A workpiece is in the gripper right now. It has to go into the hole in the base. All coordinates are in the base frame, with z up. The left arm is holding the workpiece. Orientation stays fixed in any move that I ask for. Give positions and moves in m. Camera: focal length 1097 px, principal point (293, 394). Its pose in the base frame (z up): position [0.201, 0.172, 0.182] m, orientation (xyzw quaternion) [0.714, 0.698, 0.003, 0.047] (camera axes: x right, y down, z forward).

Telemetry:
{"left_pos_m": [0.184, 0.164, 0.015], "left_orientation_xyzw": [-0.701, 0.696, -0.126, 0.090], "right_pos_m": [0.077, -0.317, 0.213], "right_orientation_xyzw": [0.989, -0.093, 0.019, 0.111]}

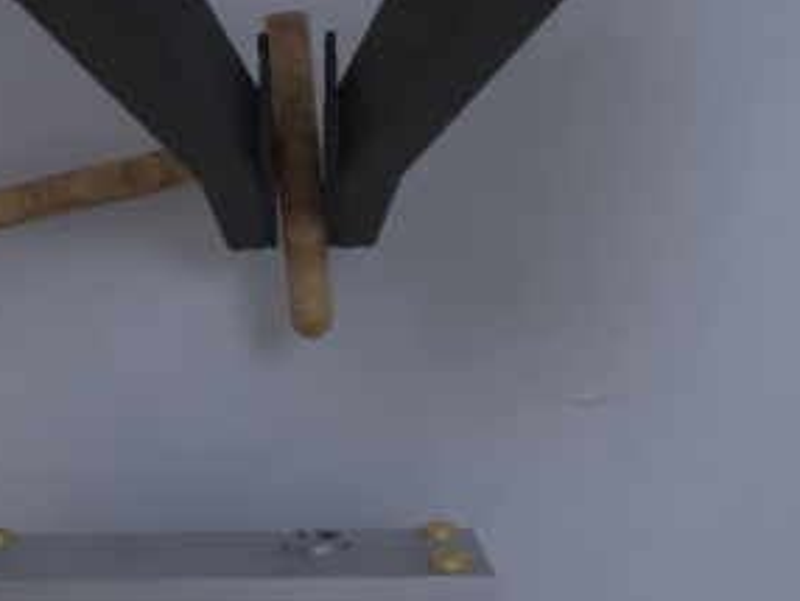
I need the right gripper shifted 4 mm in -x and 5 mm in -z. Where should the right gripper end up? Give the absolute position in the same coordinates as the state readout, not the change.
[0.073, -0.317, 0.208]
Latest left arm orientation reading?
[-0.701, 0.696, -0.126, 0.090]
